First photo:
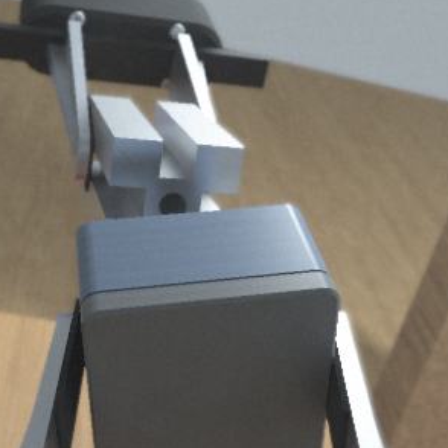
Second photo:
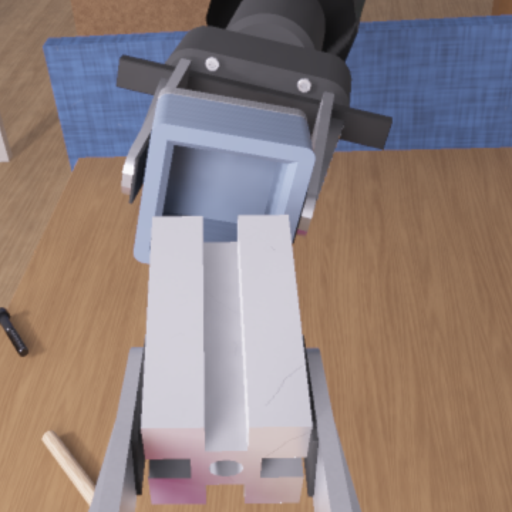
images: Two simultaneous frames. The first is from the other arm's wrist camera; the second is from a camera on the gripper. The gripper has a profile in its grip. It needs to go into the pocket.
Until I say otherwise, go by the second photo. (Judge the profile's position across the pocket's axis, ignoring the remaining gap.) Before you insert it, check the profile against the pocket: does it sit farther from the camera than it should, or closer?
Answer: Closer

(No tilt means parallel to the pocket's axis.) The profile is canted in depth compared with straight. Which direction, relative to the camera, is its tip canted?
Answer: Toward the camera

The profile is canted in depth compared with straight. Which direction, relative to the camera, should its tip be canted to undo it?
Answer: Away from the camera

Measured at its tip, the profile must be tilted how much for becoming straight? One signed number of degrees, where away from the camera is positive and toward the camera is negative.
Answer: +14.6°

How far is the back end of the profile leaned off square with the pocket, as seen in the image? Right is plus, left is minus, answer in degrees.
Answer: 1.5°

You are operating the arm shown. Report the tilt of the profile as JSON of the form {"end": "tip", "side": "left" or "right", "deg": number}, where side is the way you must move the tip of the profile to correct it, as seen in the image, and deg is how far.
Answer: {"end": "tip", "side": "right", "deg": 1.5}

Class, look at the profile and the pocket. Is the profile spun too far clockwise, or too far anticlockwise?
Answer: anticlockwise

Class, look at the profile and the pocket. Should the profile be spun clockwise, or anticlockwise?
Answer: clockwise
